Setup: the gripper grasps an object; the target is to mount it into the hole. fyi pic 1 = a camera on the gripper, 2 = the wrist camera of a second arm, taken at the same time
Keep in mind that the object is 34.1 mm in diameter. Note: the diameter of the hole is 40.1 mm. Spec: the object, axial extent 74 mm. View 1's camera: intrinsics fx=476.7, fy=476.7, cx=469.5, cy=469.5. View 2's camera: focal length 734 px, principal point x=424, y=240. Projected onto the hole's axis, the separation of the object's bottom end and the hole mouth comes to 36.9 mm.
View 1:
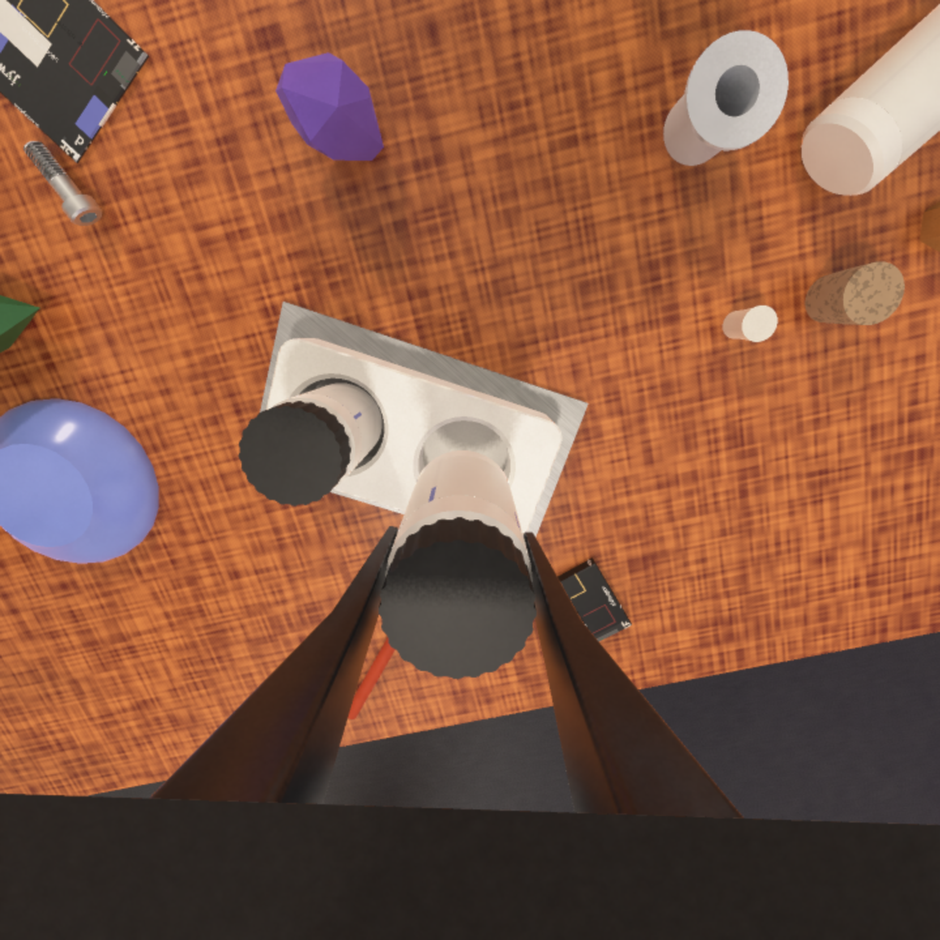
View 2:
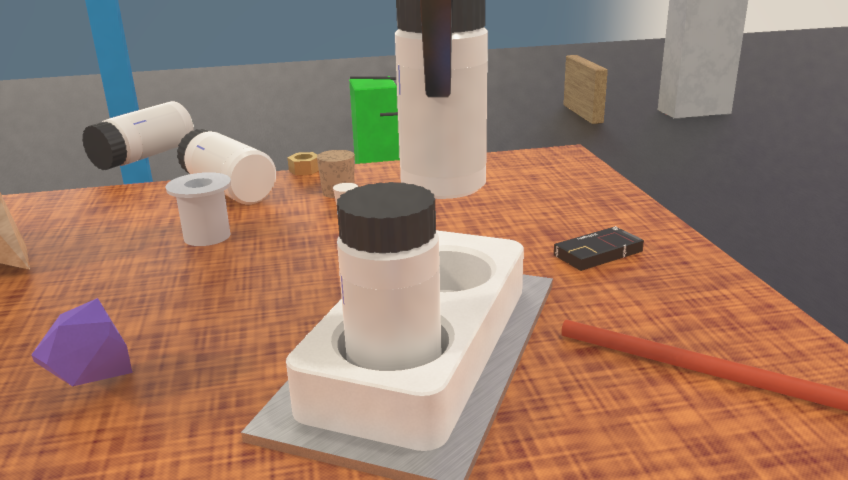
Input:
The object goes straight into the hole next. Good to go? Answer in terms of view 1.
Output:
Yes. It's lined up and straight, so guide it straight in.
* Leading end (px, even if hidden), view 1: x=462, y=495
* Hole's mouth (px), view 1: x=464, y=467
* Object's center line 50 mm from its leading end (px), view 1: x=459, y=559
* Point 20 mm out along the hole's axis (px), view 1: x=463, y=481
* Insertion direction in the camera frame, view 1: [0.00, -0.27, 0.96]
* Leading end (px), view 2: x=443, y=185
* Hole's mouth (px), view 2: x=444, y=267
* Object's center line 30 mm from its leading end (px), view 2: x=442, y=111
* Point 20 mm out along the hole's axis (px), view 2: x=443, y=223
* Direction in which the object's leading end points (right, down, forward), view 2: [0.02, 0.91, 0.41]
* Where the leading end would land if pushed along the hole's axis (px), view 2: x=444, y=267
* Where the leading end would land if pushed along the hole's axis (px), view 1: x=464, y=468
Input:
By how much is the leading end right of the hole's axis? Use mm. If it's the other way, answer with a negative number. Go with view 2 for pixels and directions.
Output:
0
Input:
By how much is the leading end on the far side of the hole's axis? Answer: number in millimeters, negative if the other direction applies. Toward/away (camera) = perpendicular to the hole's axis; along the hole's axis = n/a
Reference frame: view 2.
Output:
0
